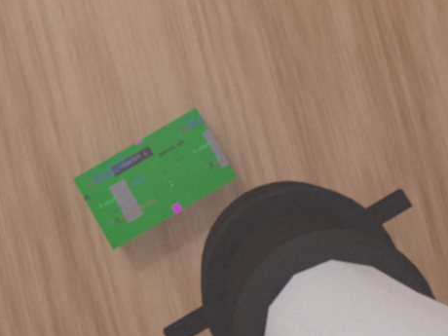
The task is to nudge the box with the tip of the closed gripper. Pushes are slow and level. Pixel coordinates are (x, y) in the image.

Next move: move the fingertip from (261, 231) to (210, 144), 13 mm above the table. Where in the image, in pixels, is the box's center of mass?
(156, 177)

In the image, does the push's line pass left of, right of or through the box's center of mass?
Right of it

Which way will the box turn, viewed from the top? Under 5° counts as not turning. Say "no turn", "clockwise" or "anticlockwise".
anticlockwise
